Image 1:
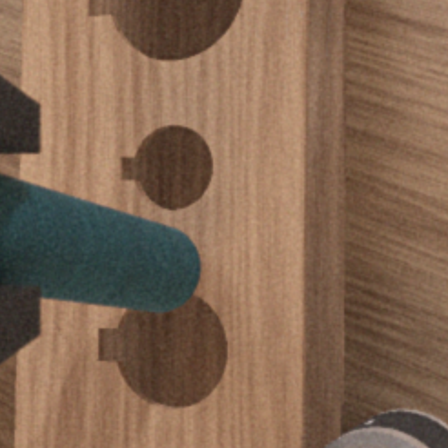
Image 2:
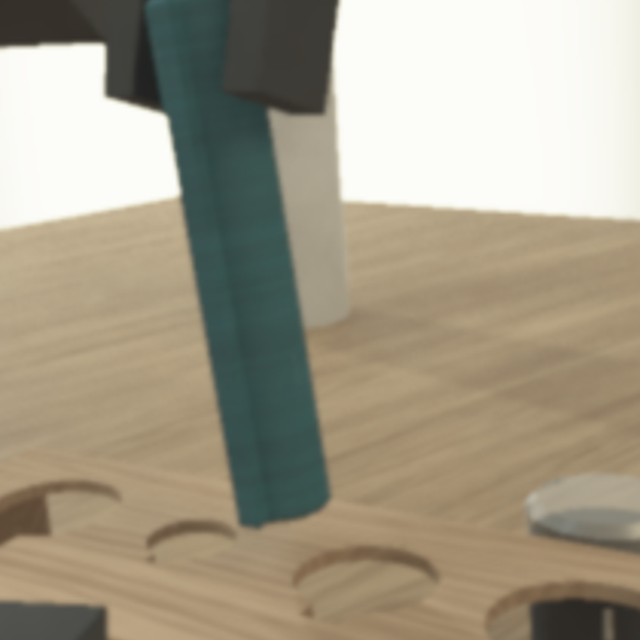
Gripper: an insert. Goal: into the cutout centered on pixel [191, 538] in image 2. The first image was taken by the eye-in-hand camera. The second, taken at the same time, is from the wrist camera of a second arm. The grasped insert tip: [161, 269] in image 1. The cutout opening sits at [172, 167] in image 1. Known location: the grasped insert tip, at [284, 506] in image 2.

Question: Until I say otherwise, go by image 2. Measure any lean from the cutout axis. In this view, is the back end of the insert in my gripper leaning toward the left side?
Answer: Yes
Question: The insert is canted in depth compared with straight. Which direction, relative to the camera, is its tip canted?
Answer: Toward the camera
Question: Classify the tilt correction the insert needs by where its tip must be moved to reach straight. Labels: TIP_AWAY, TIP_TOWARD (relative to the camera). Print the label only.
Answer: TIP_AWAY
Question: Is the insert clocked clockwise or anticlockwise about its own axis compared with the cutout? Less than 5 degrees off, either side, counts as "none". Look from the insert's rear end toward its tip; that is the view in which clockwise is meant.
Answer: none
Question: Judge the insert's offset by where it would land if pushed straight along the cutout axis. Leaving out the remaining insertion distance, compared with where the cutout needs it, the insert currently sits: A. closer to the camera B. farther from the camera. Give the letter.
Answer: A
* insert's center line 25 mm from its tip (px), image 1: [110, 258]
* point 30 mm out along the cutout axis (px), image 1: [115, 155]
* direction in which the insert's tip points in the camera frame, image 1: [0.45, 0.12, 0.89]
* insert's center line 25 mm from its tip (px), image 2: [263, 380]
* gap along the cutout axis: 10.1 mm
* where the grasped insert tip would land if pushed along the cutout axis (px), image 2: [289, 555]
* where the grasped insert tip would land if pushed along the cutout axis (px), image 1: [178, 269]
